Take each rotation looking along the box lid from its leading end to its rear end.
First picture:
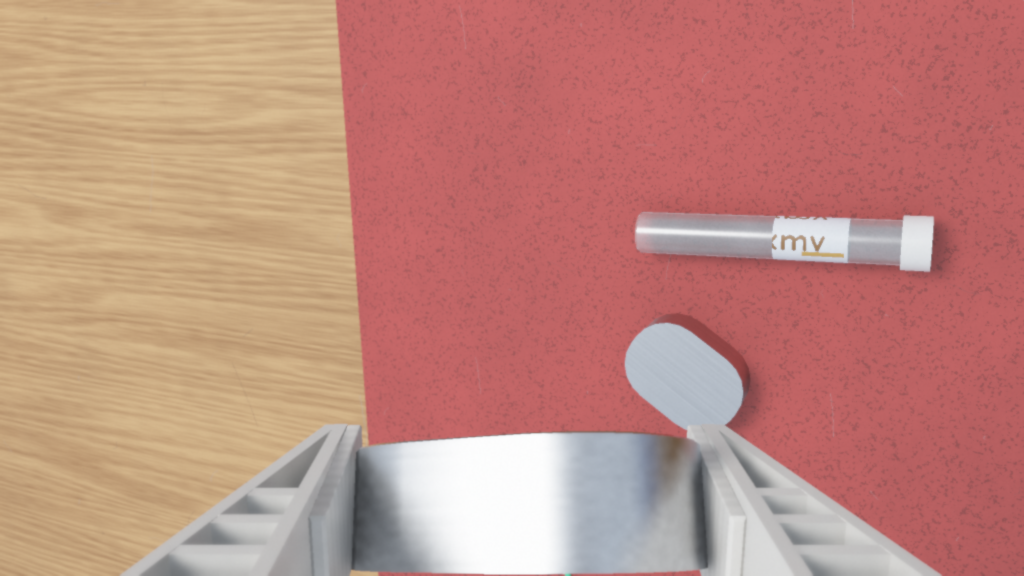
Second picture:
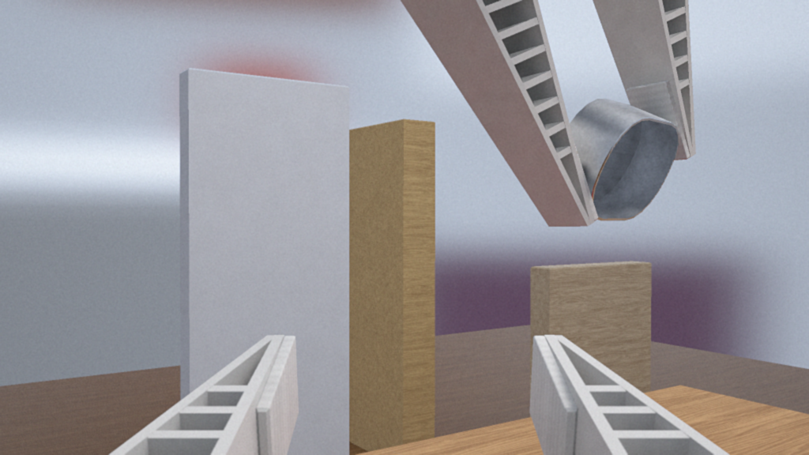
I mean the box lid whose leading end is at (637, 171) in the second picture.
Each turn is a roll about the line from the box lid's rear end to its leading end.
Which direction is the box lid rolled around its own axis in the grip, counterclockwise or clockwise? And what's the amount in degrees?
28° clockwise
